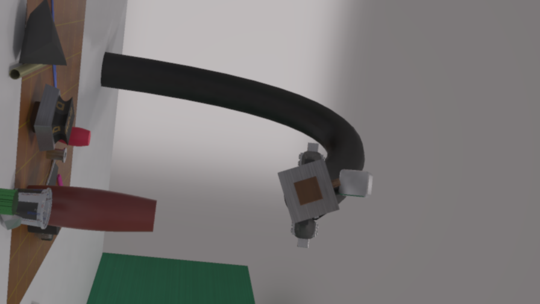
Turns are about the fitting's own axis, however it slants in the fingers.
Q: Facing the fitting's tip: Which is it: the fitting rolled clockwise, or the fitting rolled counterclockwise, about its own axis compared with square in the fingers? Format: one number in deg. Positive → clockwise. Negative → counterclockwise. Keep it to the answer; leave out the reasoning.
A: -23
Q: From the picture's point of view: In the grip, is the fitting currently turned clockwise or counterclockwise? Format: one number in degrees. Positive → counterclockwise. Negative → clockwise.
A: 23
